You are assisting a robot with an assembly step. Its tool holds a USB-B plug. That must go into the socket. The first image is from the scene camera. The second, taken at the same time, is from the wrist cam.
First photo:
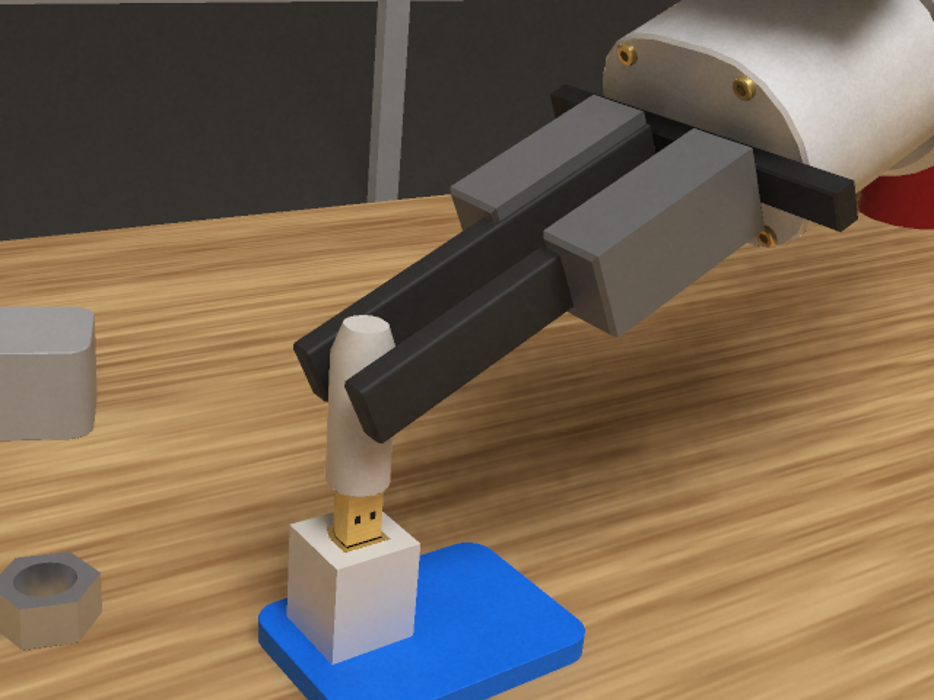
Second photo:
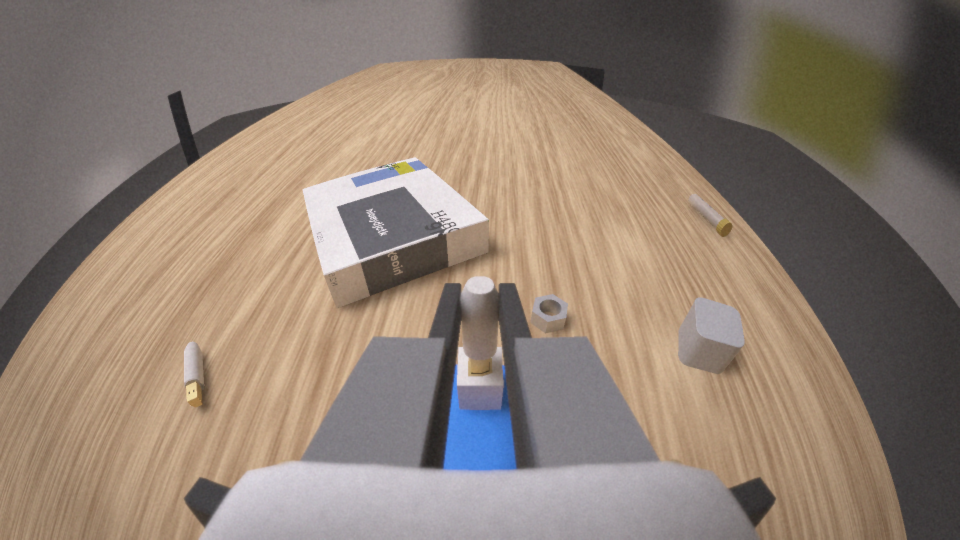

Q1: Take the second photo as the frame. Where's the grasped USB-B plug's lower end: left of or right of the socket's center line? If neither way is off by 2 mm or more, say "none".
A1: none
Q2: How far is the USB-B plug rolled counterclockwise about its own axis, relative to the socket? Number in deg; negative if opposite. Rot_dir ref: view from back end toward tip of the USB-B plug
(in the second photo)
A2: 0
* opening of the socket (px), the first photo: (354, 534)
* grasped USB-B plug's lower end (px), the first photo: (354, 533)
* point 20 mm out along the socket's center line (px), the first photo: (359, 446)
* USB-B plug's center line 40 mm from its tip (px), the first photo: (364, 353)
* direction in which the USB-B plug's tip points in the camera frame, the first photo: [-0.08, 0.91, 0.40]
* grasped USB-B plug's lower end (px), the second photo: (480, 365)
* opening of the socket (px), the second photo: (480, 365)
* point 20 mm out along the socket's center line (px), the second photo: (480, 336)
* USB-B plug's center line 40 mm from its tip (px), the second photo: (479, 297)
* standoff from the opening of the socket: 0.2 mm
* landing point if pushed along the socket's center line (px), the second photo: (480, 365)
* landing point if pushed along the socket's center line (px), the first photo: (354, 534)
